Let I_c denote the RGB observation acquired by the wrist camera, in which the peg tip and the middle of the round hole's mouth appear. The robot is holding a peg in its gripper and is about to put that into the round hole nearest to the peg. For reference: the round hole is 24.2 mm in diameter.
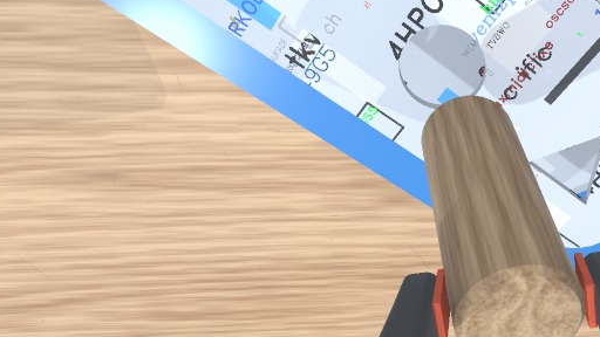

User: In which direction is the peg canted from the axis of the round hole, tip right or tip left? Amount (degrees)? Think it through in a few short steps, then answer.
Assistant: Tip at (467, 137)
50 mm back along its center line: (502, 255)
If it were straight, that would be at (479, 253)
The difference has a component of 22.5 px right
At about 5.09 px/mm, that's 22.5 / 5.09 = 4.4 mm
Its tail end leans asin(4.4 / 50) = 5° that way, so its tip points left
Answer: Left, 5 degrees

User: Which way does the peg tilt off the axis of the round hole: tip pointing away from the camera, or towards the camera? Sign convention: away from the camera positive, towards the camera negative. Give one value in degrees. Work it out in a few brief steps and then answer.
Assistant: If it were straight, the peg would be seen about 27° from end-on
It's seen about 29° from end-on
Its tail end leans 29 - 27 = 2° away from the camera, so its tip points towards the camera
Answer: -2

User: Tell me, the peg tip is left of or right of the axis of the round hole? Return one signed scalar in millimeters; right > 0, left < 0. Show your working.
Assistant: Tip at (467, 137), round hole at (442, 68)
Gap along the axis ≈ 25.6 mm
Pushed straight in, it lands at (463, 97)
Its miss has a component of 18.5 px right
Scale that way ≈ 3.53 px/mm
Offset = 18.5 / 3.53 = 5.2 mm
Answer: 5.2

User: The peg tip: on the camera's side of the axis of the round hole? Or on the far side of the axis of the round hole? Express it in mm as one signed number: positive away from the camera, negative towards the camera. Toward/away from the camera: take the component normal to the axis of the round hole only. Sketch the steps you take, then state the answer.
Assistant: Tip at (467, 137), round hole at (442, 68)
Gap along the axis ≈ 25.6 mm
Pushed straight in, it lands at (463, 97)
Its miss has a component of 29.4 px away from the camera
Scale that way ≈ 3.41 px/mm
Offset = 29.4 / 3.41 = 8.6 mm
Answer: 8.6

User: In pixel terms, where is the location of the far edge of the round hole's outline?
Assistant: (446, 109)

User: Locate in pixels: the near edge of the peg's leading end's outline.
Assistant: (465, 98)

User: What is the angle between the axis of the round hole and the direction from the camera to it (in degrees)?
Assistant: 21 degrees
